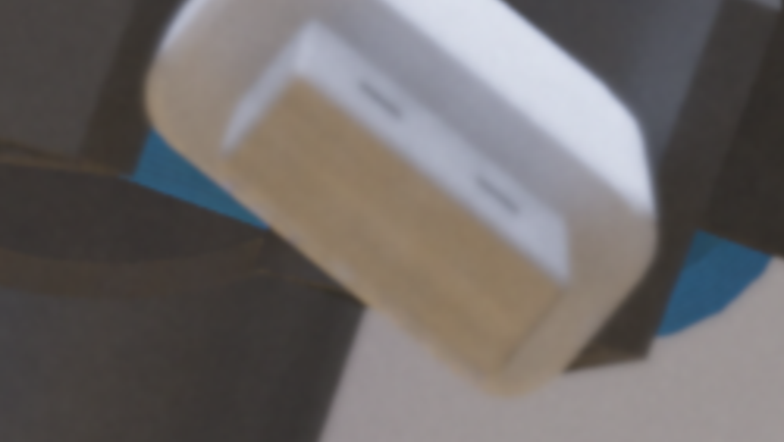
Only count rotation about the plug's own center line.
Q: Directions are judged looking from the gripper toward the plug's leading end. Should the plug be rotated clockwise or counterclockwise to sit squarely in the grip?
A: clockwise

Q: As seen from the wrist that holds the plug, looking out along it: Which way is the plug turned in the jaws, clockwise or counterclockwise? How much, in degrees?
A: counterclockwise, 18°

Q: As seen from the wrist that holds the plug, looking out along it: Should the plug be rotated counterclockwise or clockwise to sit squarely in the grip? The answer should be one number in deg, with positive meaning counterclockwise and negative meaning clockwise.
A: -18

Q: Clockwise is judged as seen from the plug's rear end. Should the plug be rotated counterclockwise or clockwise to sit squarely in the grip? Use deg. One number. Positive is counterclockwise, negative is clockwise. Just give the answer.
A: -18
